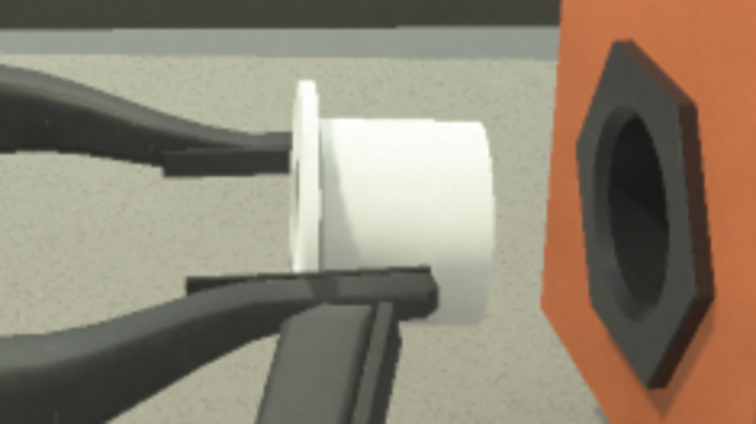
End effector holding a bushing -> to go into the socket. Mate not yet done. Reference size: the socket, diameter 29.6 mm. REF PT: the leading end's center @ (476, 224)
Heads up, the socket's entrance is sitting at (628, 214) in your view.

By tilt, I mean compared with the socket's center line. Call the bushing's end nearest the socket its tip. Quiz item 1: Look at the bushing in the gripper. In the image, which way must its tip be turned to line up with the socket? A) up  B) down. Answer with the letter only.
A
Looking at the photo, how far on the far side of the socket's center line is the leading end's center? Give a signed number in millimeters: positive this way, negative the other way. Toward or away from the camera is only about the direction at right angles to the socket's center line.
-8.0
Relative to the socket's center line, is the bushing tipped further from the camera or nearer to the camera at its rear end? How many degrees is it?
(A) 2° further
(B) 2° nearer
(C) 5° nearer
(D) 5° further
D
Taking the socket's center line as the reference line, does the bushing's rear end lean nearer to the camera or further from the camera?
further
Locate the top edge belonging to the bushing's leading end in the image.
(476, 122)
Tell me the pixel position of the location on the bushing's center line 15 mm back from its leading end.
(371, 223)
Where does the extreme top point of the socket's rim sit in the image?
(621, 118)
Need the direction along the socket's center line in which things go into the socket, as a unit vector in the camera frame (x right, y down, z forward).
[0.92, -0.04, 0.39]
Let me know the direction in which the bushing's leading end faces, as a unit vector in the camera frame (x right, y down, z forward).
[0.95, 0.03, 0.30]
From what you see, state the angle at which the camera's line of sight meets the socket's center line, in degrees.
70
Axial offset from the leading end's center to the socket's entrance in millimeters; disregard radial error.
26.1 mm
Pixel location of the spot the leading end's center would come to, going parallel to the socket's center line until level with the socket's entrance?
(646, 211)
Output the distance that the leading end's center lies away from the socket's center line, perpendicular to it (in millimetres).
8.0
